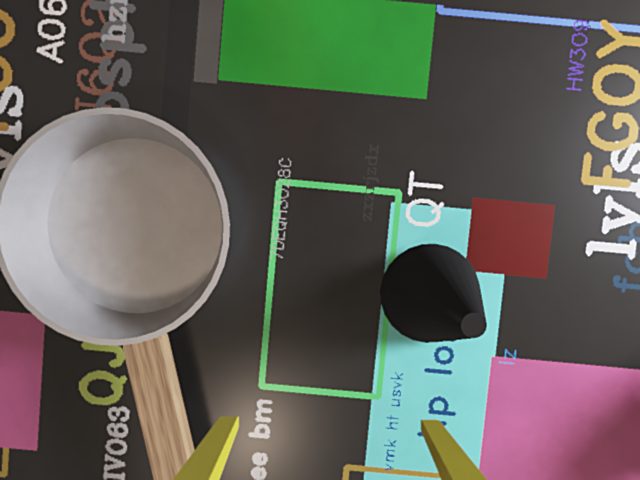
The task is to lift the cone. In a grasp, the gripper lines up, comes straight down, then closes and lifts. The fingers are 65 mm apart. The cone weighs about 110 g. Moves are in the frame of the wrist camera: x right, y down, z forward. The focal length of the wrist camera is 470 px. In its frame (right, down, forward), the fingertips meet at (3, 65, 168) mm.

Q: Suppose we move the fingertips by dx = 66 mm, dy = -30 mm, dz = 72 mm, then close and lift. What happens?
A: It's held firmly, and lifts cleanly.

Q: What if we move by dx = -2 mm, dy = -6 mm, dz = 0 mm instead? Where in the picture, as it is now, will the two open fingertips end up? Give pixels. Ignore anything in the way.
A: (232, 404) and (414, 406)
